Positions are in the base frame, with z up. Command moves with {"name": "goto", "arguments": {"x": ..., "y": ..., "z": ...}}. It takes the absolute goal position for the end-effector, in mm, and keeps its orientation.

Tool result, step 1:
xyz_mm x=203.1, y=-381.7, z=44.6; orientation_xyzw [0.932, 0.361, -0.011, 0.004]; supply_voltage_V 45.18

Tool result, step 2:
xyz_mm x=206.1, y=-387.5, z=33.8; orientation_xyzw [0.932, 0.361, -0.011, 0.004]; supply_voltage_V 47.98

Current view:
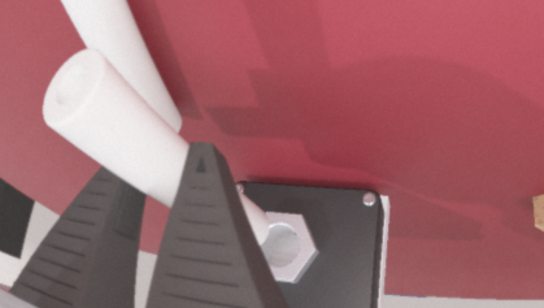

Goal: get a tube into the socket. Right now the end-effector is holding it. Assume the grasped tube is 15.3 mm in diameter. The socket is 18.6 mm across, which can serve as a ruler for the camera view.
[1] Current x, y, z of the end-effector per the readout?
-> x=206.1, y=-387.5, z=33.8

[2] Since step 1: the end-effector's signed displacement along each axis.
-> x=3.0, y=-5.8, z=-10.8

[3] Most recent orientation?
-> [0.932, 0.361, -0.011, 0.004]

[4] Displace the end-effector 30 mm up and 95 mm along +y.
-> {"name": "goto", "arguments": {"x": 206.1, "y": -292.5, "z": 63.8}}
